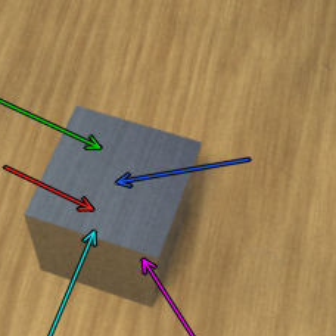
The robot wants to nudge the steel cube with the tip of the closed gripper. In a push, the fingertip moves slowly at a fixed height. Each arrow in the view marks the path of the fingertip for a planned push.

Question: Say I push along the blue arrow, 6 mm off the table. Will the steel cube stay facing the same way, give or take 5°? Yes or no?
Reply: No
